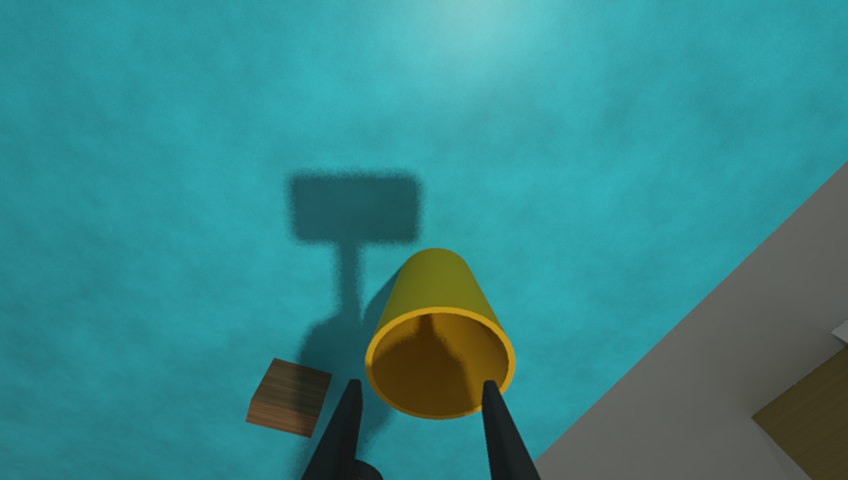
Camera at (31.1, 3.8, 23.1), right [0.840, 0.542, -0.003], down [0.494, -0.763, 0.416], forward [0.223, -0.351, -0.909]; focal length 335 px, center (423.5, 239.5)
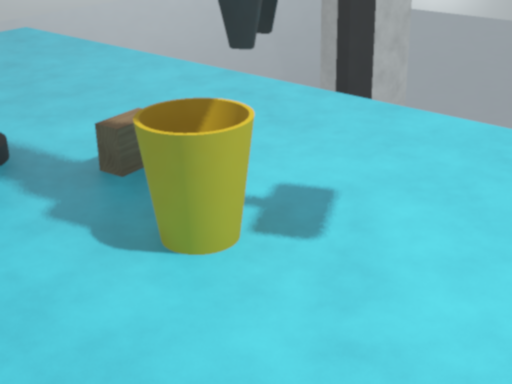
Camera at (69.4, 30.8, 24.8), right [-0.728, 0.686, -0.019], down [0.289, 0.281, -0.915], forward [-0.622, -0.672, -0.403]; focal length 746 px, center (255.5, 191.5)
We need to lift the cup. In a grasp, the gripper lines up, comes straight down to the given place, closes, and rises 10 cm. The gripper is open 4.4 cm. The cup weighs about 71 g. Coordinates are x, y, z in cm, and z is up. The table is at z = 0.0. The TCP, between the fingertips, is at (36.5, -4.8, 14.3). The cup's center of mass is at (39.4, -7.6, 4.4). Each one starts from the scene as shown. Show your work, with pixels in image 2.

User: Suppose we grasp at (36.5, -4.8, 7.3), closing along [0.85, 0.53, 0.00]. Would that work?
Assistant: Open fingertips: (245, 152) and (261, 131)
Their height above the table: 7.3 cm
Way in: a finger hits the cup at (242, 125).
Answer: No.

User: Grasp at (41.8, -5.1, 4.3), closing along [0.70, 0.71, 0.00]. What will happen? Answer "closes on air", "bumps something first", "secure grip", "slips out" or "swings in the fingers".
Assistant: Open fingertips: (190, 216) and (197, 188)
Their height above the table: 4.3 cm
Way in: clear.
The fingers overlap it by 4.9 cm from their tips.
Width at the pads: 1.0 cm
Once gripped, the pads press on it about 5° from head-on.
Weight: about 71 g
Center of mass: (197, 181), 3.6 cm horizontally from the middle of where it's gripped
The pads can hold that.
Answer: secure grip

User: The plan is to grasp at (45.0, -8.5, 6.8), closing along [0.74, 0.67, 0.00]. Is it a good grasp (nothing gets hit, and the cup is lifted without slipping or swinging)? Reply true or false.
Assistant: Open fingertips: (113, 179) and (129, 154)
Their height above the table: 6.8 cm
Way in: a finger hits the cup at (135, 121).
Answer: false

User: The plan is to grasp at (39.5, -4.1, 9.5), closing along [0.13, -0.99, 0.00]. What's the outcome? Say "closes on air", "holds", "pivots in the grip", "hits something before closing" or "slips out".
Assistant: Open fingertips: (202, 116) and (253, 129)
Their height above the table: 9.5 cm
Way in: clear.
Between the pads: nothing. They close 0.3 cm short of it.
Answer: closes on air

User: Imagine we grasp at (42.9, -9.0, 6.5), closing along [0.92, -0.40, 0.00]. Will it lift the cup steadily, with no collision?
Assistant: Open fingertips: (111, 166) and (175, 157)
Their height above the table: 6.5 cm
Way in: clear.
The fingers overlap it by 2.8 cm from their tips.
Width at the pads: 0.8 cm
Once gripped, the pads press on it about 10° from head-on.
Weight: about 71 g
Center of mass: (197, 181), 3.7 cm horizontally from the middle of where it's gripped
The pads can hold that.
Answer: Yes.

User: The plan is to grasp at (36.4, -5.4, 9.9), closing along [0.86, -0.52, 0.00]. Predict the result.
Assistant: Open fingertips: (215, 105) and (279, 100)
Their height above the table: 9.9 cm
Way in: clear.
Between the pads: nothing. They close 0.6 cm short of it.
Answer: The fingers miss it, and close on air.
